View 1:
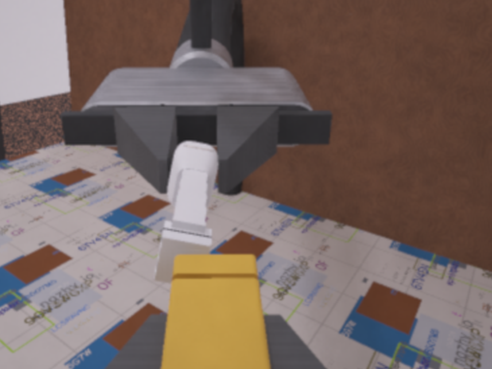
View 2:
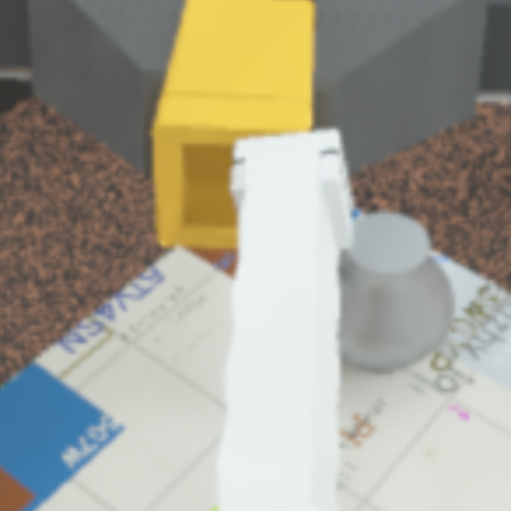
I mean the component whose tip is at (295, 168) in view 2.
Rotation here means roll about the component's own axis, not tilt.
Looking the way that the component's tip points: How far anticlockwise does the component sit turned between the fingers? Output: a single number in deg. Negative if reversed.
12
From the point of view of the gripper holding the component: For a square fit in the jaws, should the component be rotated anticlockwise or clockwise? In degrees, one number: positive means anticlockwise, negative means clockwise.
-12
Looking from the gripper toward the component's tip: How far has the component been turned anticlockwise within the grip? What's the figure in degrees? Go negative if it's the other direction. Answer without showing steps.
12
